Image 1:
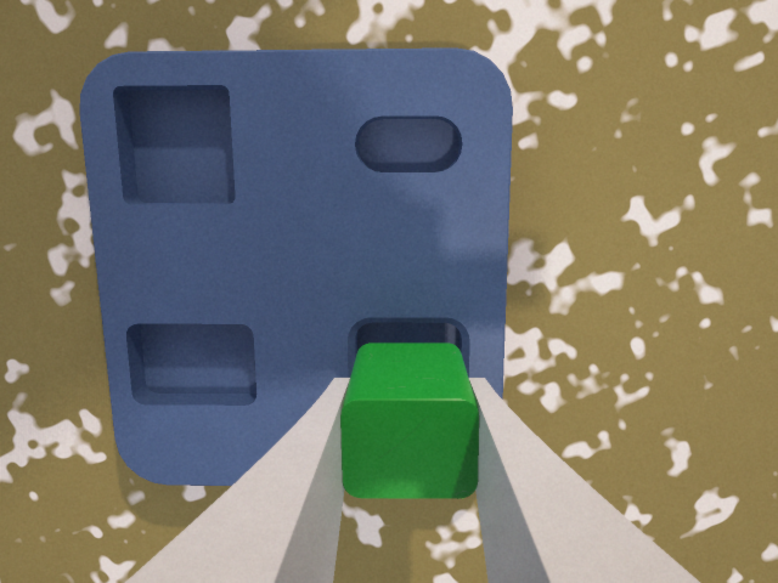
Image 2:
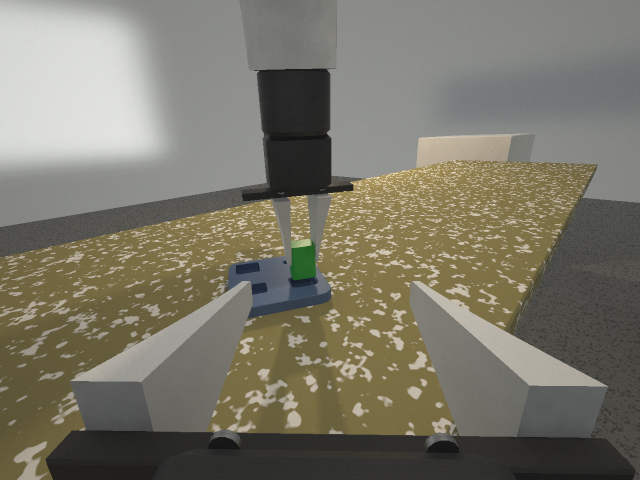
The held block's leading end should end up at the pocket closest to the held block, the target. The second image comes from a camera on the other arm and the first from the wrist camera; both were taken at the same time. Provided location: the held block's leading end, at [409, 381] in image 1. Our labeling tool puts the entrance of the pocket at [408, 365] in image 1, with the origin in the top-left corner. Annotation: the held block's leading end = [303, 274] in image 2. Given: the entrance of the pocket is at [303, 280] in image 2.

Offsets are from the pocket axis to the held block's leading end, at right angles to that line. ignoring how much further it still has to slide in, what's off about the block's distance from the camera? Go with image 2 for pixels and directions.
it's too close

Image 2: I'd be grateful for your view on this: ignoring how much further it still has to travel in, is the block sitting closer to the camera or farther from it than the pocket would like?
closer

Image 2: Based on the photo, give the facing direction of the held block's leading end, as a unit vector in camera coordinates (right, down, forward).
[0.04, 0.94, 0.35]

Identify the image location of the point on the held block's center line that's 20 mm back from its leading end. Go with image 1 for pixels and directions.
[409, 419]

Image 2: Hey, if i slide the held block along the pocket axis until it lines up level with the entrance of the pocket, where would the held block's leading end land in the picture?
[303, 281]

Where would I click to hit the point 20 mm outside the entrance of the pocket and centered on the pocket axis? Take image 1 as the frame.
[408, 398]

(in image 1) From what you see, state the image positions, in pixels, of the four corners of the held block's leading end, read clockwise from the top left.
[356, 342], [461, 342], [460, 420], [358, 419]

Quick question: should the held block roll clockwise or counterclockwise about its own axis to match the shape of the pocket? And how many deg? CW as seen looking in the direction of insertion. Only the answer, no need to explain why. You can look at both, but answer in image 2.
0°

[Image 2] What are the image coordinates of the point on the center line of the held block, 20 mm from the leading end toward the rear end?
[301, 255]

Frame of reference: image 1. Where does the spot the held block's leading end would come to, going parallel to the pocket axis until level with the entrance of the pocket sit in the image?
[408, 371]

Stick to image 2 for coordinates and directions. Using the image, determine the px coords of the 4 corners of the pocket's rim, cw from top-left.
[288, 278], [312, 274], [317, 282], [292, 287]

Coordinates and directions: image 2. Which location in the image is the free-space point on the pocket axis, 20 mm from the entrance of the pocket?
[301, 262]
